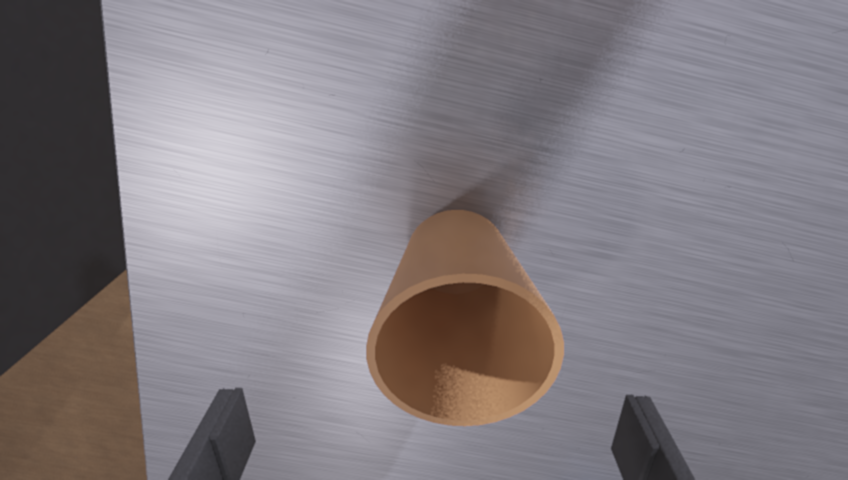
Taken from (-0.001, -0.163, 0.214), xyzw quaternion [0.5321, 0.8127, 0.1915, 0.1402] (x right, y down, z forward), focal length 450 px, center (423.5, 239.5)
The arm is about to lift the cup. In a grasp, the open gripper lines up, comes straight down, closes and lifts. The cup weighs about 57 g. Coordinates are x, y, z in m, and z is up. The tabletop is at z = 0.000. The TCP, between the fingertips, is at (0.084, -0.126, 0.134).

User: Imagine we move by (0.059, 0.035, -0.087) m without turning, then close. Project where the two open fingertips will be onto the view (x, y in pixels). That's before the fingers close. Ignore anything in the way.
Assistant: (356, 370) and (544, 373)

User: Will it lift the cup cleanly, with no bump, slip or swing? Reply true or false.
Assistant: false

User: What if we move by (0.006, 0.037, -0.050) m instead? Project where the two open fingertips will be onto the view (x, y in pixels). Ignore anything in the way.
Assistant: (392, 345) and (644, 349)

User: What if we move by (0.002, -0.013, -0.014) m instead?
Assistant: (222, 364) and (555, 369)

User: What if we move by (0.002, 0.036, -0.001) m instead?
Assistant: (379, 457) and (725, 464)

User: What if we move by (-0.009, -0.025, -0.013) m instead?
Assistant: (182, 325) and (536, 330)
